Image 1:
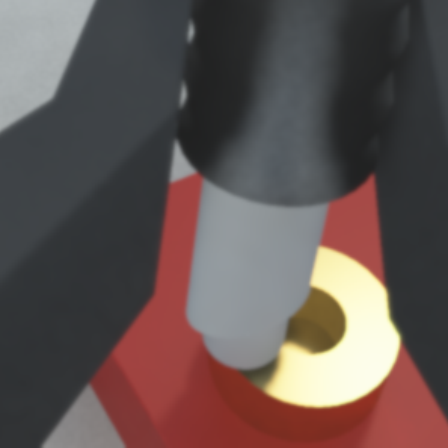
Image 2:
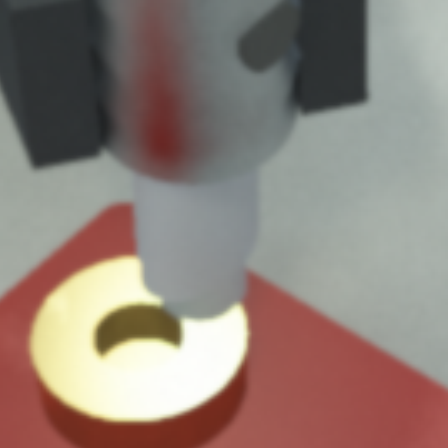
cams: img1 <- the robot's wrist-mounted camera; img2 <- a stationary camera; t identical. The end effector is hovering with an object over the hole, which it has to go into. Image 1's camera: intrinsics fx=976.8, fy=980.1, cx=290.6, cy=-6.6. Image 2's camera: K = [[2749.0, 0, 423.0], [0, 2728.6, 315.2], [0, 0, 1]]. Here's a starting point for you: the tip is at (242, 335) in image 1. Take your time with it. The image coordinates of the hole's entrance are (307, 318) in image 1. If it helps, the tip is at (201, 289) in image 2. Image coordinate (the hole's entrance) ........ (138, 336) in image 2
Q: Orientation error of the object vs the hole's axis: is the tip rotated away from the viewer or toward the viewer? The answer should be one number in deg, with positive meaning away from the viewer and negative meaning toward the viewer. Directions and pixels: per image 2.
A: +4

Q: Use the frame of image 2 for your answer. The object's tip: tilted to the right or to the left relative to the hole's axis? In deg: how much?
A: left, 1 degree

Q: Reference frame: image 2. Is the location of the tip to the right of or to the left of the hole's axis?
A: right

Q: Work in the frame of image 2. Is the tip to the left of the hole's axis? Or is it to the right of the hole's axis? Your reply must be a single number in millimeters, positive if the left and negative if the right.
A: -7.5

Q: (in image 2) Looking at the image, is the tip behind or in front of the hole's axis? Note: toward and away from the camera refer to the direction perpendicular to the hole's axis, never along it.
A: behind

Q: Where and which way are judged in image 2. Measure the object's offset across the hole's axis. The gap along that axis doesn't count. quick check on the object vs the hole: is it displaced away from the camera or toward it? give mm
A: away from the camera, 5.3 mm
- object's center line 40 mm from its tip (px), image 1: (289, 71)
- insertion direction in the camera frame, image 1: [-0.16, 0.80, 0.58]
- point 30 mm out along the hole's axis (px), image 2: (117, 149)
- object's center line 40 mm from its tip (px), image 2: (191, 51)
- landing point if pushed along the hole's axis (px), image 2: (201, 294)
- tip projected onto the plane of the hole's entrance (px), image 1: (242, 340)
